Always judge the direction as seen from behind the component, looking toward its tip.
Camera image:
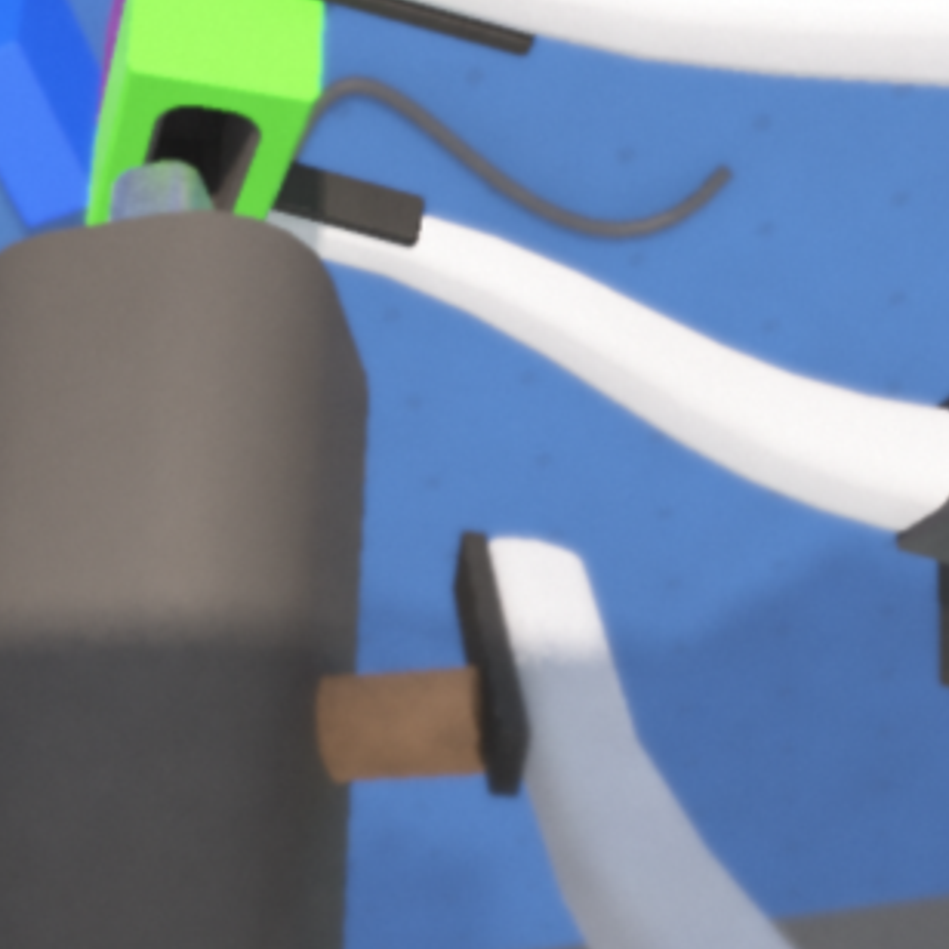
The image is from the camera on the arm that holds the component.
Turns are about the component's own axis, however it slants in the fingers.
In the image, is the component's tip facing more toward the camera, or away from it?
away
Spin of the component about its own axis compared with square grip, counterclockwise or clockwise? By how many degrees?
18° counterclockwise
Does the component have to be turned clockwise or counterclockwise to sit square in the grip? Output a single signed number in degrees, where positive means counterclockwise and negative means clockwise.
-18
